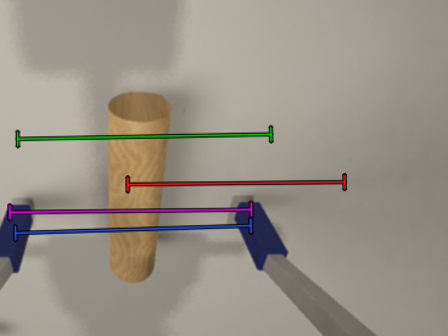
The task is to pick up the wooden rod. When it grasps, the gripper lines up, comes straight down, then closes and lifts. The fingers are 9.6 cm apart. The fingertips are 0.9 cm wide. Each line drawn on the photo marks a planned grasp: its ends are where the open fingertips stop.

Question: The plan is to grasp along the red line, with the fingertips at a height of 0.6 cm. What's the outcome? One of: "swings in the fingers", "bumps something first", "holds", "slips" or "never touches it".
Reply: bumps something first
